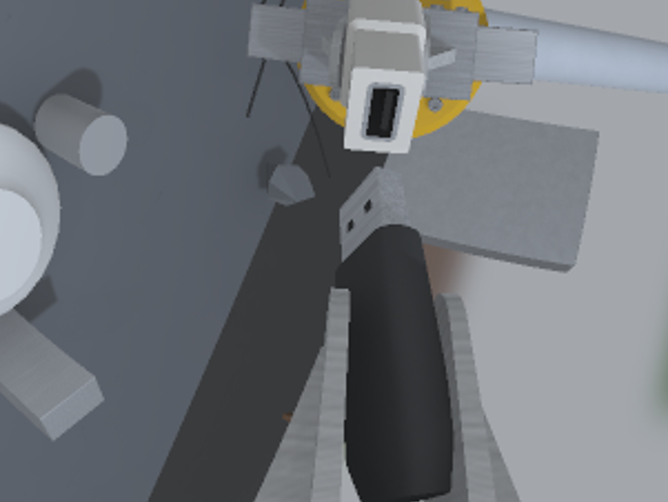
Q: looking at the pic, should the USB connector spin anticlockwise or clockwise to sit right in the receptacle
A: anticlockwise
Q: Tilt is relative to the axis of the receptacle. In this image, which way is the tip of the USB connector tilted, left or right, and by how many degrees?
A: Left, 6 degrees
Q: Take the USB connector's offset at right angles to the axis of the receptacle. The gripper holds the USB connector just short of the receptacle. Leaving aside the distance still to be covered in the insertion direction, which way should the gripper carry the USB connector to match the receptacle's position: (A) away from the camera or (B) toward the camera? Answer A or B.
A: A
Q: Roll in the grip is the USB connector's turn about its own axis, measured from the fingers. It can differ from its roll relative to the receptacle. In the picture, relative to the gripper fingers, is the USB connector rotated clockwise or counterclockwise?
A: It's rotated clockwise.
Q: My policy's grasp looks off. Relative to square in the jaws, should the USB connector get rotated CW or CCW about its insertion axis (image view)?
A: CCW
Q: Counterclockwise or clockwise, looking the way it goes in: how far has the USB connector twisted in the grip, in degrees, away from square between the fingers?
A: clockwise, 24 degrees
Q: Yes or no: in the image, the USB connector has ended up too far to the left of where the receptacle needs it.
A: Yes
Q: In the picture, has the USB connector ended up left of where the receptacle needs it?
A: Yes
